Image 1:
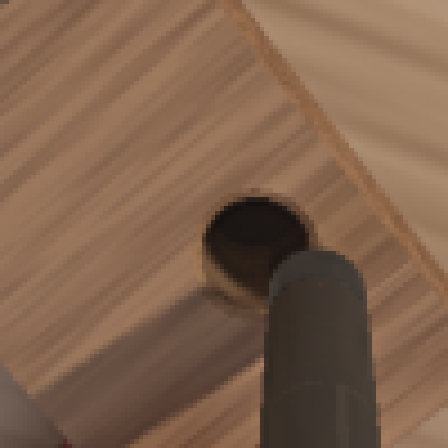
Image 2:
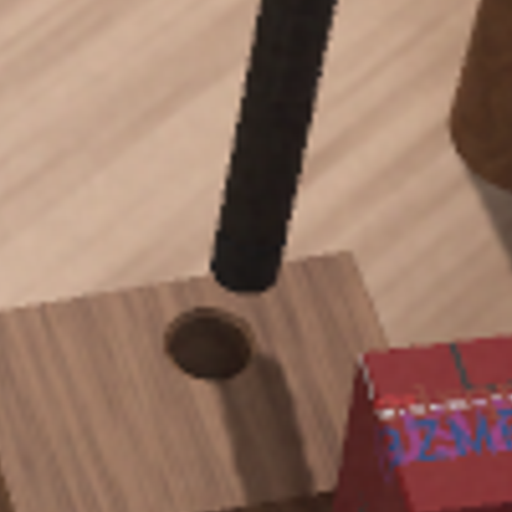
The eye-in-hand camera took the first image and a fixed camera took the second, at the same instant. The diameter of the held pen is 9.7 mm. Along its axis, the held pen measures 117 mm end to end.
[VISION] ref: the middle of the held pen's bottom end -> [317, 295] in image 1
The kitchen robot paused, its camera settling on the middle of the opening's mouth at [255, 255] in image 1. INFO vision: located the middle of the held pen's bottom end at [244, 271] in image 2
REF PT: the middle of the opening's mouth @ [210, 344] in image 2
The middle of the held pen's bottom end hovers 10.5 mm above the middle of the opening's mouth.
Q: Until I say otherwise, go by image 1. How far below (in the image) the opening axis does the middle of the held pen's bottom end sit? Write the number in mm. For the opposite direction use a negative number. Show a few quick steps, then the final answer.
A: Leading end at [317, 295], opening at [255, 255]
Gap along the axis ≈ 10.5 mm
Pushed straight in, it lands at [313, 273]
Its miss has a component of 18.0 px down in the image
Scale that way ≈ 9.91 px/mm
Offset = 18.0 / 9.91 = 1.8 mm
=> 1.8
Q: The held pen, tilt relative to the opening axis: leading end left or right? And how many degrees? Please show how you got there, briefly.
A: Leading end at [317, 295]
30 mm back along its center line: [318, 389]
If it were straight, that would be at [328, 371]
The difference has a component of 9.9 px left
At about 11.77 px/mm, that's 9.9 / 11.77 = 0.8 mm
Its tail end leans asin(0.8 / 30) = 2° that way, so its leading end points right
=> Right, 2 deg
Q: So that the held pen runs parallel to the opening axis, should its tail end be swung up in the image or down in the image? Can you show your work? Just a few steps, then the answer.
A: Leading end at [317, 295]
30 mm back along its center line: [318, 389]
If it were straight, that would be at [328, 371]
The difference has a component of 17.7 px down in the image
At about 11.6 px/mm, that's 17.7 / 11.6 = 1.5 mm
Its tail end leans asin(1.5 / 30) = 3° that way, so its leading end points up in the image
=> Up
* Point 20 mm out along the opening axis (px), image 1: [257, 298]
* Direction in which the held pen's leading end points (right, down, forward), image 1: [0.00, -0.46, 0.89]
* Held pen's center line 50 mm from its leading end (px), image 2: [290, 40]
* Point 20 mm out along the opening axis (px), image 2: [221, 252]
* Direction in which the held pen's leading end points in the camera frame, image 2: [-0.06, 0.68, 0.73]
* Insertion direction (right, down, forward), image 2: [-0.03, 0.72, 0.70]
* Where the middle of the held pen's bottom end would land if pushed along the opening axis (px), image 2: [237, 318]
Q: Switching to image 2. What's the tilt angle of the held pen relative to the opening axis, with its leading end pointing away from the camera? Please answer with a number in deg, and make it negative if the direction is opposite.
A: 2
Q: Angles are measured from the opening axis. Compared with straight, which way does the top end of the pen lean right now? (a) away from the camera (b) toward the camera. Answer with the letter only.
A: b
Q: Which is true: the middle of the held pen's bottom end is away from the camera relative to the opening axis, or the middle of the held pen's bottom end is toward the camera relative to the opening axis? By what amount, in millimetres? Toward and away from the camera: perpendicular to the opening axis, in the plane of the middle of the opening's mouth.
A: Away, 5.2 mm
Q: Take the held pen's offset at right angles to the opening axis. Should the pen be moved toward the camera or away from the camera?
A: toward the camera
